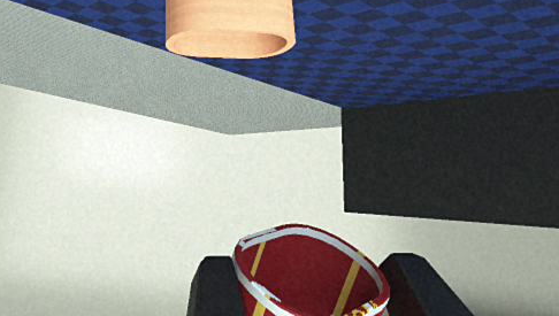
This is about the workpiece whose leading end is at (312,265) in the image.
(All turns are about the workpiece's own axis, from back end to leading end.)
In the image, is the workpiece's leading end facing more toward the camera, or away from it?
toward
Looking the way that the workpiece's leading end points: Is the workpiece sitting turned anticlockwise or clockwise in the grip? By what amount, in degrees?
clockwise, 29 degrees
